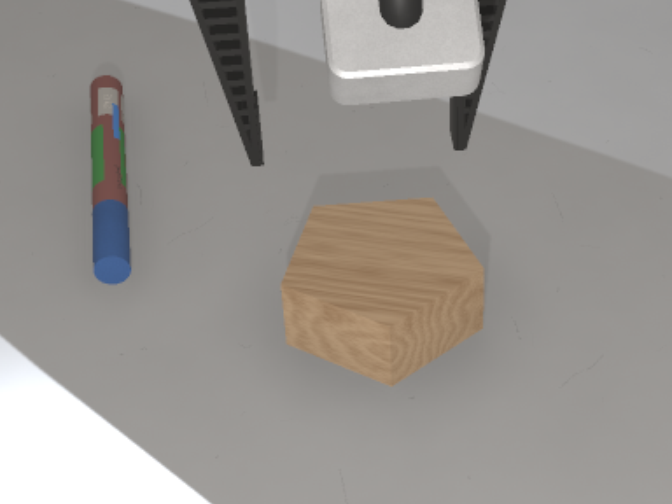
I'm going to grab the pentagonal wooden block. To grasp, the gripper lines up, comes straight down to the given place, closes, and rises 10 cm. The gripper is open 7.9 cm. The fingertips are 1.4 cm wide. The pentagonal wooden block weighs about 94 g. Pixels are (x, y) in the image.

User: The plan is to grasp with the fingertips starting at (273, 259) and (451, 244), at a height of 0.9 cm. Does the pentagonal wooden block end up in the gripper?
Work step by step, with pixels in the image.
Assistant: Way in: clear.
The fingers overlap it by 2.5 cm from their tips.
Width at the pads: 5.7 cm
Once gripped, the pads press on it about 20° from head-on.
Weight: about 94 g
Center of mass: (381, 285), 3.3 cm horizontally from the middle of where it's gripped
The pads can hold that.
Answer: Yes
